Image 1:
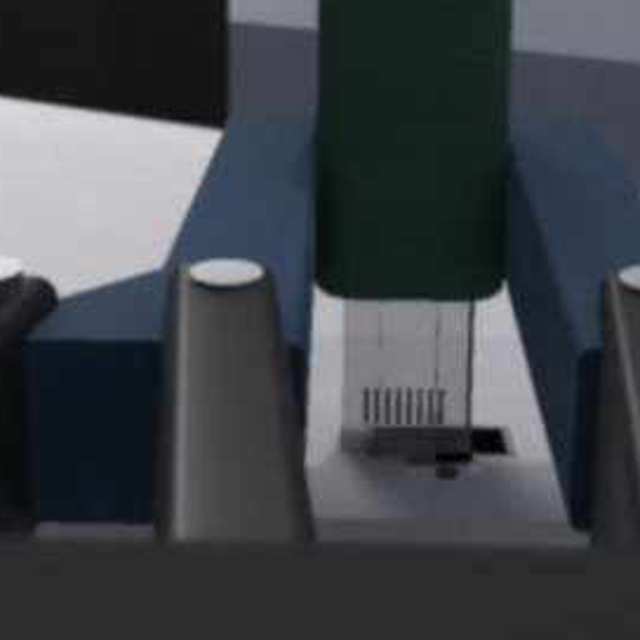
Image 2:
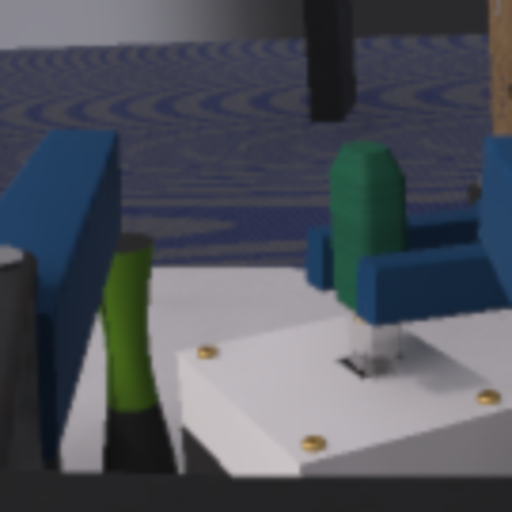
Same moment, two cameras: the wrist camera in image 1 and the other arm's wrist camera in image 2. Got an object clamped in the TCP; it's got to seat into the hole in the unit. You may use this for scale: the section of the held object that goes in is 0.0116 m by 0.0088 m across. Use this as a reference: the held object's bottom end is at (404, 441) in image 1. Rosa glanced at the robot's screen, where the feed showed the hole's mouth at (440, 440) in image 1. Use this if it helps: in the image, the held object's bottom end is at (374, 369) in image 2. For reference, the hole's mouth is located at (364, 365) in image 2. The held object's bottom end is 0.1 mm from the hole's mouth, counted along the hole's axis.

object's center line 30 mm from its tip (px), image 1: (411, 120)
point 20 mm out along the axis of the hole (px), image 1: (445, 230)
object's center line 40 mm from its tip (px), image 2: (367, 190)
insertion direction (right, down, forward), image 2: [0.07, 0.96, 0.25]
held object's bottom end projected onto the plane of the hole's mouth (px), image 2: (374, 369)
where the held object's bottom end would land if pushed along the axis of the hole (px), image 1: (404, 443)
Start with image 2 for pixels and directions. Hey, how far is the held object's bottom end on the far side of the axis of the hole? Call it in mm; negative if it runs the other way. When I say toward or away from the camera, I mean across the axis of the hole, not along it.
-2.6
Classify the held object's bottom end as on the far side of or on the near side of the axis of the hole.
near side
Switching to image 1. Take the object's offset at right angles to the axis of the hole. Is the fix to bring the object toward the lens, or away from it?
Away from the lens, 1.0 mm.
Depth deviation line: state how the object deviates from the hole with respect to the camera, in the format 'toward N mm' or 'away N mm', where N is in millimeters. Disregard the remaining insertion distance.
toward 1.0 mm
